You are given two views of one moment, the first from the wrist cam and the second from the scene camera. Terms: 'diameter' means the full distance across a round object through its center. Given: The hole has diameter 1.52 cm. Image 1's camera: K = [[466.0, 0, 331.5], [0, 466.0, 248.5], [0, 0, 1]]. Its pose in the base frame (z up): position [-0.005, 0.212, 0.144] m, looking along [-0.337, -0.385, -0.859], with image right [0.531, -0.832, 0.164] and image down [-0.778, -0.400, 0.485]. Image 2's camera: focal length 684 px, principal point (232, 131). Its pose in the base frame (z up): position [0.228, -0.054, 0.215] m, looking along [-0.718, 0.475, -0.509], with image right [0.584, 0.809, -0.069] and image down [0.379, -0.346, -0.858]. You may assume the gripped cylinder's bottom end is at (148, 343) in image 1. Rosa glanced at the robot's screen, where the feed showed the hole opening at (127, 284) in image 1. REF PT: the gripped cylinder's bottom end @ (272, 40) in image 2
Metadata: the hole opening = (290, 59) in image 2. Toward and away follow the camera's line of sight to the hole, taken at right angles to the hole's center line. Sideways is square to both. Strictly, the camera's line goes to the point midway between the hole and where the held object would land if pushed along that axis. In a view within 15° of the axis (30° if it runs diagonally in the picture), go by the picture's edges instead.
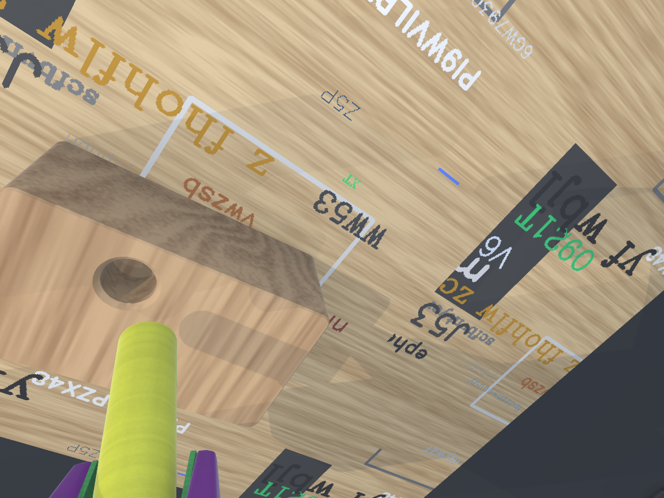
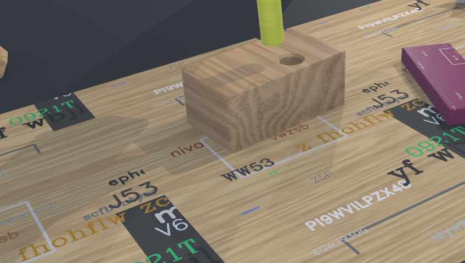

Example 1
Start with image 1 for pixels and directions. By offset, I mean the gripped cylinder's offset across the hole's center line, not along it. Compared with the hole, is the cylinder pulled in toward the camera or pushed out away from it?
Pushed out
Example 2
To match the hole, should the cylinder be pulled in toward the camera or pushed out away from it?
Pulled in
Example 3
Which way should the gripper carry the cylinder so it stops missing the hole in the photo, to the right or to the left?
It should carry it to the left.
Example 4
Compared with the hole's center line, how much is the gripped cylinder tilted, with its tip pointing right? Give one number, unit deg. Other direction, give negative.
-6
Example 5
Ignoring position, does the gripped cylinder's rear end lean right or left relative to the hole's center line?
right
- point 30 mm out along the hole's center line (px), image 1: (99, 356)
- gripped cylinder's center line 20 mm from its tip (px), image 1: (143, 399)
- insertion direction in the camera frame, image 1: [-0.16, -0.48, 0.86]
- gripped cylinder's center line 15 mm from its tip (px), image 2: (270, 19)
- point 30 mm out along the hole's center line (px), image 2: (289, 15)
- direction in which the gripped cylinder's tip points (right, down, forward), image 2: [0.12, 0.80, 0.59]
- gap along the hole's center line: 15.0 mm
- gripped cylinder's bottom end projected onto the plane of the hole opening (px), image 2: (273, 61)
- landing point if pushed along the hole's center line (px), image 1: (156, 310)
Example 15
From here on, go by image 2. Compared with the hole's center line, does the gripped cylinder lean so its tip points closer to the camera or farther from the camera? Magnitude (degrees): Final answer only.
6° farther
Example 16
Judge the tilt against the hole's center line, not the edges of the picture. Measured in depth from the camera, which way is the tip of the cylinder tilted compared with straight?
Away from the camera
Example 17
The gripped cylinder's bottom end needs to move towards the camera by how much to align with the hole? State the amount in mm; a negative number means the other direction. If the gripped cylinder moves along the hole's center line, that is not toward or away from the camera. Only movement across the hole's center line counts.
-2.8
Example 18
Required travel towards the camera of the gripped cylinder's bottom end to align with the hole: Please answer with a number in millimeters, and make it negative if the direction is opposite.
-2.8
